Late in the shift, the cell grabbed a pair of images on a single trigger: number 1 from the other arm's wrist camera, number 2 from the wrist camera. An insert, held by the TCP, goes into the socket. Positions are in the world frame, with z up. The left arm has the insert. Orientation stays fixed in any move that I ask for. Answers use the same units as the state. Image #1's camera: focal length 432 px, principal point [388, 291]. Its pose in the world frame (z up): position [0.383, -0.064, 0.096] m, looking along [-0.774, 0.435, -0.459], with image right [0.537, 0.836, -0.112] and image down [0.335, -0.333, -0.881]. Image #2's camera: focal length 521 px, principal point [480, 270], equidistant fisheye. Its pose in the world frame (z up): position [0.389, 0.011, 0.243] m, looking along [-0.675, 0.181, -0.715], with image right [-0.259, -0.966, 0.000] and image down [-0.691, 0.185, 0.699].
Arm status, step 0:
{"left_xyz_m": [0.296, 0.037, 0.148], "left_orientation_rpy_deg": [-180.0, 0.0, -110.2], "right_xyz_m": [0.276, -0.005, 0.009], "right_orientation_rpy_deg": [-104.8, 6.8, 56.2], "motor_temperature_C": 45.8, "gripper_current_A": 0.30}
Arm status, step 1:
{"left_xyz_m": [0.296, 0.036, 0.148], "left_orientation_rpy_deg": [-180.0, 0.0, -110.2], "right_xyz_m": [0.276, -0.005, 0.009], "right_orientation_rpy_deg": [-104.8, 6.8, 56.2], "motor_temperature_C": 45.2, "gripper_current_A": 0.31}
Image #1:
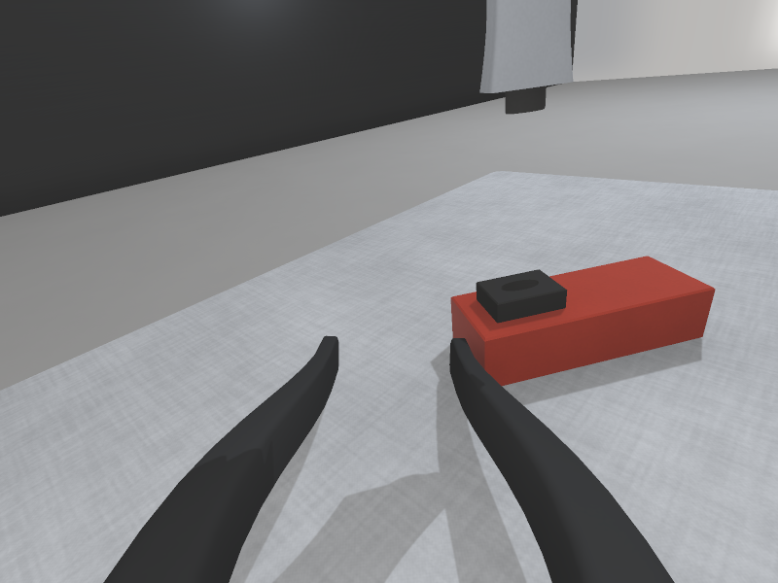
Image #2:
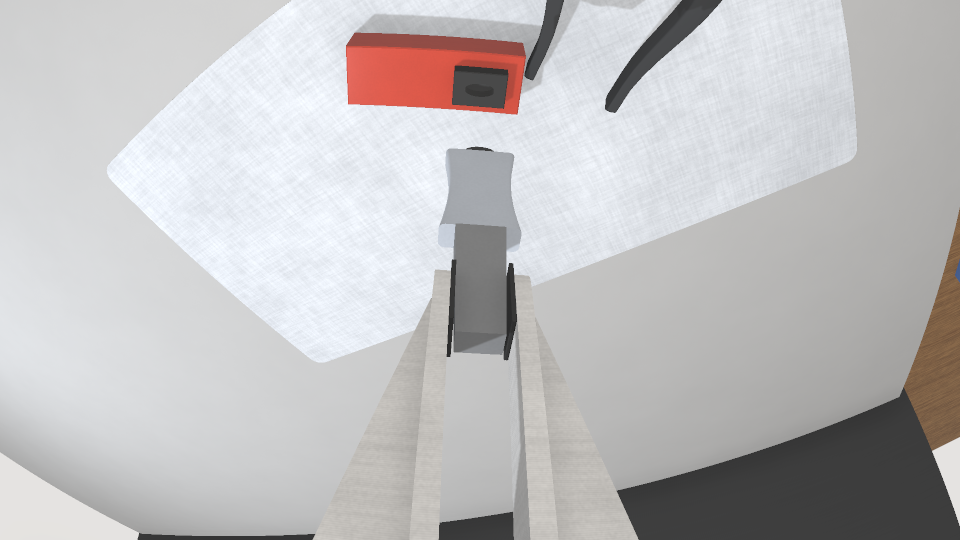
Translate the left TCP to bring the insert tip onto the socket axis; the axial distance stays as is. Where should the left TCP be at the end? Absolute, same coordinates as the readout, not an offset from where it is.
[0.296, 0.036, 0.148]

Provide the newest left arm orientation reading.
[-180.0, 0.0, -110.2]

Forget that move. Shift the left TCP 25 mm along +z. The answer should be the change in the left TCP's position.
[0.000, 0.000, 0.025]
